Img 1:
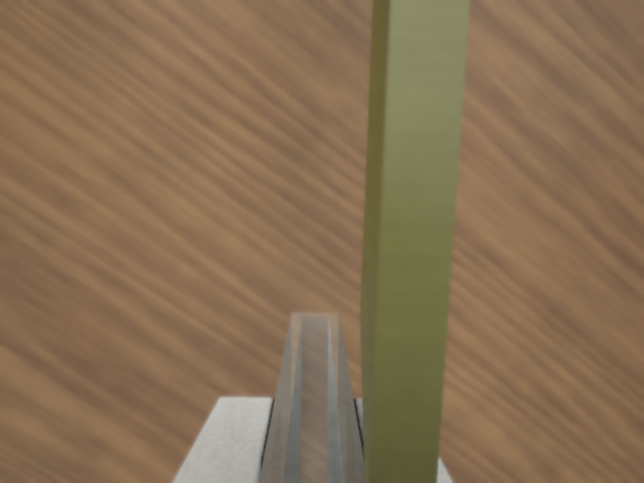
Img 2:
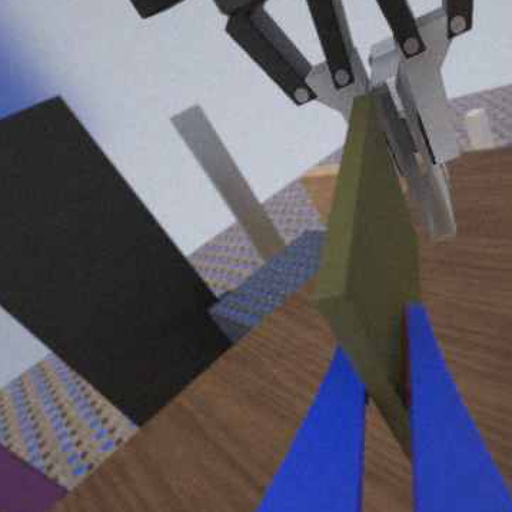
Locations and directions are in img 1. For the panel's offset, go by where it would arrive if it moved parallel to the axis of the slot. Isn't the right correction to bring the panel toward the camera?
No
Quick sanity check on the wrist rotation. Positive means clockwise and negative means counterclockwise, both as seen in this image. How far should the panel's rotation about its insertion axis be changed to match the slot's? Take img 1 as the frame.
-5°
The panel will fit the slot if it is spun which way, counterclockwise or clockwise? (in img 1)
counterclockwise
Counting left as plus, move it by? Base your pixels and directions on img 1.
10.4 mm
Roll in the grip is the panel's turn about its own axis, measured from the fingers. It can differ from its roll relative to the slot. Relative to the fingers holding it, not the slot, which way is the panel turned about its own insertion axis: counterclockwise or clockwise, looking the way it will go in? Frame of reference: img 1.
Counterclockwise
